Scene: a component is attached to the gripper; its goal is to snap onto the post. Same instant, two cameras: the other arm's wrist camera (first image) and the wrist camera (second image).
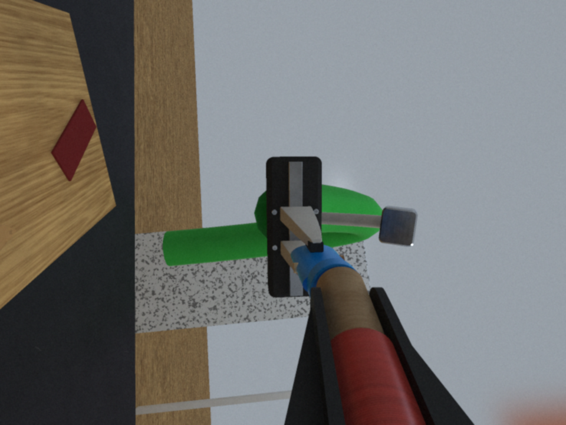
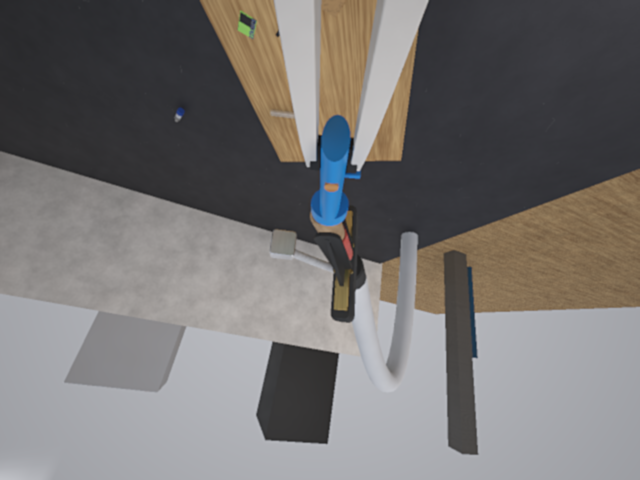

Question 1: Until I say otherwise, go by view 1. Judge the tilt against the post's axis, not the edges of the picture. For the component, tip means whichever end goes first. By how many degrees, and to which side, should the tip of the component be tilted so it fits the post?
8° to the left

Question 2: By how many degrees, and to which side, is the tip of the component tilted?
8° to the right

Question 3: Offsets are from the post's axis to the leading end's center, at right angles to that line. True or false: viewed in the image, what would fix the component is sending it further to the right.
True

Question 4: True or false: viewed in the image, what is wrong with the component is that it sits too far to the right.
False

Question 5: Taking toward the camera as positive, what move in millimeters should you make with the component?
5.1 mm

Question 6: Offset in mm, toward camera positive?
-5.1 mm

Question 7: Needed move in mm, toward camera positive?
5.1 mm

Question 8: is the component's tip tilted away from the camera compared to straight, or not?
no

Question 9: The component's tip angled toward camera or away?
toward

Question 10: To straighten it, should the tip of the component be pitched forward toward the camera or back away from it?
The tip should be pitched back away from the camera.
